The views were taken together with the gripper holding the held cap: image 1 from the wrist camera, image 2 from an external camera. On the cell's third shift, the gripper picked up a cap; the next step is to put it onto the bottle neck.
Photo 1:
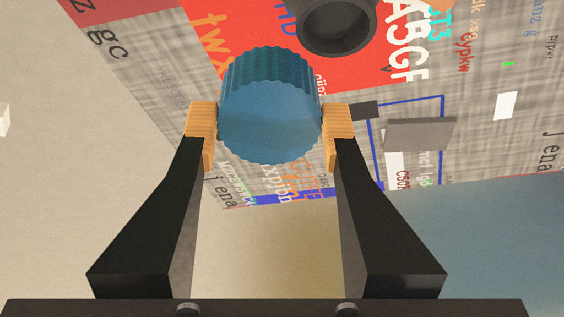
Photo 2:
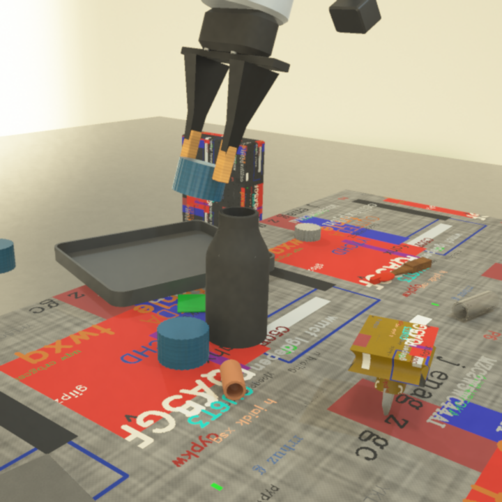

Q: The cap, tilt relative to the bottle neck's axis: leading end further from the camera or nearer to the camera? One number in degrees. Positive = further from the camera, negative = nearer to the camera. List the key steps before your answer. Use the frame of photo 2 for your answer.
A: If it were straight, the cap would be seen about 76° from end-on
It's seen about 83° from end-on
Its rear end leans 83 - 76 = 7° further from the camera, so its leading end points nearer to the camera
Answer: -7

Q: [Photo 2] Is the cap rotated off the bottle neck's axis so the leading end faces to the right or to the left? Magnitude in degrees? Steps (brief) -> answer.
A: Leading end at [196, 194]
20 mm back along its center line: [202, 169]
If it were straight, that would be at [196, 168]
The difference has a component of 6.3 px to the right
At about 1.34 px/mm, that's 6.3 / 1.34 = 4.7 mm
Its rear end leans asin(4.7 / 20) = 14° that way, so its leading end points to the left
Answer: 14° left

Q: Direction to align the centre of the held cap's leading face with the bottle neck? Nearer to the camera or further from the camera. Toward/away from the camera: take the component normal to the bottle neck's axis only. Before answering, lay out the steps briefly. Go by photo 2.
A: Photo 2: leading end at [196, 194], bottle neck at [238, 211]
Photo 1: leading end at [269, 88], bottle neck at [336, 29]
Let g be the gap along the axis, d the offset away from photo 2's camera, and s the offset to the right in photo 2
s ≈ -32.2 mm
In photo 2 it looks 12.1 mm out along the axis: 0.96 g + 0.27 d + 0.01 s = 12.1
In photo 1 it looks 20.2 mm out along the axis: 0.66 g - 0.53 d - 0.53 s = 20.2
Solving: g = 10.8 mm, d = 7.6 mm
Answer: nearer
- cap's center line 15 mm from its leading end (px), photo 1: [269, 110]
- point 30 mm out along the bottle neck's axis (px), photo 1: [340, 89]
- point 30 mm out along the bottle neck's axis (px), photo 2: [239, 172]
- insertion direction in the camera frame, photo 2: [-0.03, 0.94, 0.34]
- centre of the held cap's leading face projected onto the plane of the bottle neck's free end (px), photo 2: [196, 208]
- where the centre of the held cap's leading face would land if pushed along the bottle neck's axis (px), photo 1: [270, 69]
